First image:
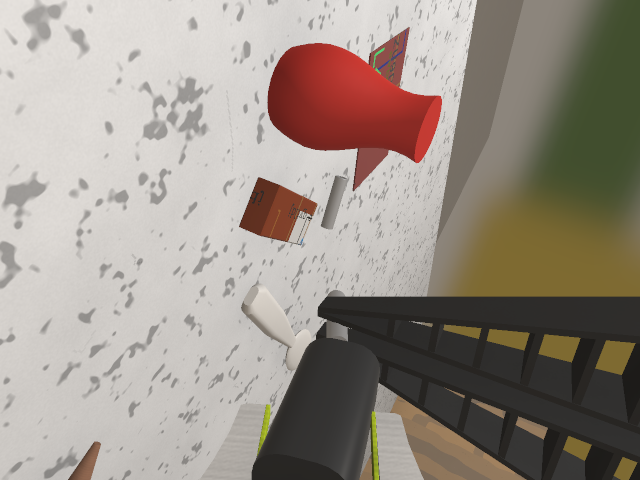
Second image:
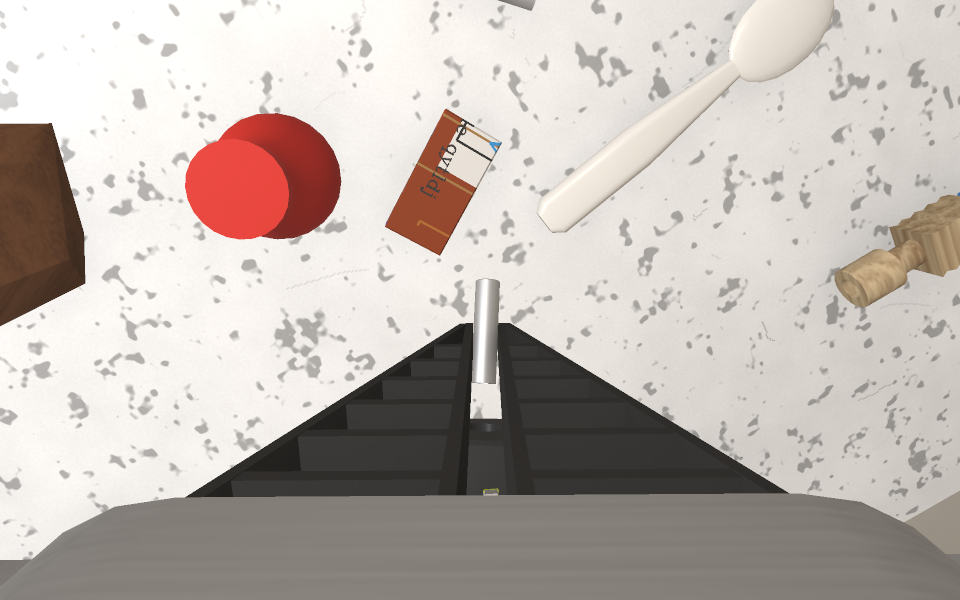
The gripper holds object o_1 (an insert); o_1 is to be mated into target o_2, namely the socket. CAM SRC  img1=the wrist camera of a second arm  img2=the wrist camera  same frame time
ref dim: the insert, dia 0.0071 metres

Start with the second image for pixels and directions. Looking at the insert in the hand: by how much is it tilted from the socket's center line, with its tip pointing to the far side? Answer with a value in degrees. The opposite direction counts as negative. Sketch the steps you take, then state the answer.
If it were straight, the insert would be seen about 78° from end-on
It's seen about 92° from end-on
Its back end leans 92 - 78 = 14° to the far side, so its tip points to the near side
Answer: -14
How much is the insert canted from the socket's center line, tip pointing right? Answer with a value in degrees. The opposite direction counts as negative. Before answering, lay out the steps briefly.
Tip at (483, 383)
20 mm back along its center line: (486, 313)
If it were straight, that would be at (484, 313)
The difference has a component of 2.0 px right
At about 3.49 px/mm, that's 2.0 / 3.49 = 0.6 mm
Its back end leans asin(0.6 / 20) = 2° that way, so its tip points left
Answer: -2
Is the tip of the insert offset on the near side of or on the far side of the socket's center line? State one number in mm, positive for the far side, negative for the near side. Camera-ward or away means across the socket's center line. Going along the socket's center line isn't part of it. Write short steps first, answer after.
The second image: tip at (483, 383), socket at (482, 426)
The first image: tip at (337, 344), socket at (334, 370)
Let g be the gap along the axis, d the offset away from the second image's camera, and s the offset to the right in the second image
s ≈ -0.1 mm
In the second image it looks 12.1 mm out along the axis: 0.96 g + 0.28 d = 12.1
In the first image it looks -1.8 mm across the axis (right is positive): -0.98 d + 0.19 s = -1.8
Solving: g = 12.1 mm, d = 1.8 mm
Answer: 1.8
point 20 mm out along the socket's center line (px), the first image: (347, 332)
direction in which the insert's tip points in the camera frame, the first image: [-0.02, 0.41, -0.91]
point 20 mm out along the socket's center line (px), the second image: (484, 356)
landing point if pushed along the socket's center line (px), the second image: (482, 424)
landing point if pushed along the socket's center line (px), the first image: (328, 368)
